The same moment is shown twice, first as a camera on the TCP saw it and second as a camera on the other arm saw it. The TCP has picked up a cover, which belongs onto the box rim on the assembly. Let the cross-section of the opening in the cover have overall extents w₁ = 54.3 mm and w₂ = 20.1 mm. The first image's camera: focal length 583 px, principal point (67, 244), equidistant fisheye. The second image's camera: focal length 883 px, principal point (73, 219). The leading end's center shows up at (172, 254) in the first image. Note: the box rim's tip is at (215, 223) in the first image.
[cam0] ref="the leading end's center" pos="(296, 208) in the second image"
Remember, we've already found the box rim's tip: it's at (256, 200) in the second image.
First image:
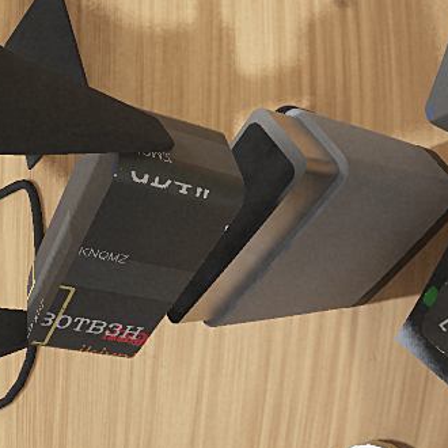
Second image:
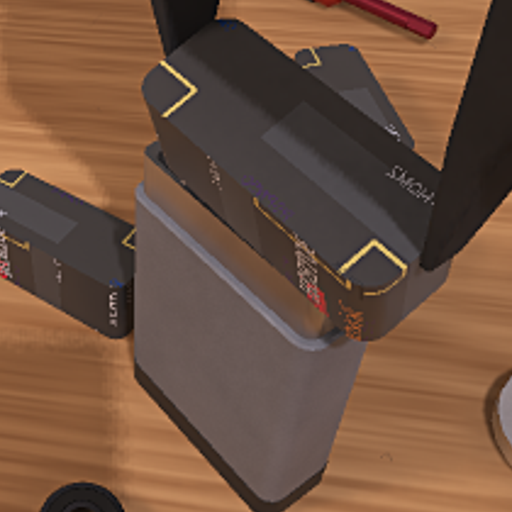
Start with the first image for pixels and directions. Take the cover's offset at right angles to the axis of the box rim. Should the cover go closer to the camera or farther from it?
Closer
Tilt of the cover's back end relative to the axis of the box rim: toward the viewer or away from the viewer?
Away
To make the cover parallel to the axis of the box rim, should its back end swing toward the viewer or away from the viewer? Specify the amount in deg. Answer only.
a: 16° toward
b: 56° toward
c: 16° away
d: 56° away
a
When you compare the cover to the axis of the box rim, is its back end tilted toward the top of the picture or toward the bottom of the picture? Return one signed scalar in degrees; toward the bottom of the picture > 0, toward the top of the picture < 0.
-11
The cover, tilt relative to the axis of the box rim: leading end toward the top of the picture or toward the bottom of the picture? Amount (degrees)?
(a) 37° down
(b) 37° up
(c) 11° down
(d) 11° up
c
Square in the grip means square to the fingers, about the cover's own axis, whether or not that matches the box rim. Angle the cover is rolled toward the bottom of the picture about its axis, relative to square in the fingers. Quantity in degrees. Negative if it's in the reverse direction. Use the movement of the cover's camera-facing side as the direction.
+1
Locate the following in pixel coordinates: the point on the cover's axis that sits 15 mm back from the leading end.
(110, 241)
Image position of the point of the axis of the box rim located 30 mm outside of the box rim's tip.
(104, 219)
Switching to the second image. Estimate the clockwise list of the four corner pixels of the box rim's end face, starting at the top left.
(139, 149), (205, 114), (391, 258), (319, 307)
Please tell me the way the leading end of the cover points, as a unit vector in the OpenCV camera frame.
[0.26, 0.45, 0.86]
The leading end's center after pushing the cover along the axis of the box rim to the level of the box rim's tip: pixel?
(292, 229)
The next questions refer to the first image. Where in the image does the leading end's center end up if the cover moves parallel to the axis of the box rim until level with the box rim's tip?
(192, 253)
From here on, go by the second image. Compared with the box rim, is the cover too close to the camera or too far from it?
Too close
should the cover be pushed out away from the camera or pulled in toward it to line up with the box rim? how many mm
pushed out away from the camera, 6 mm
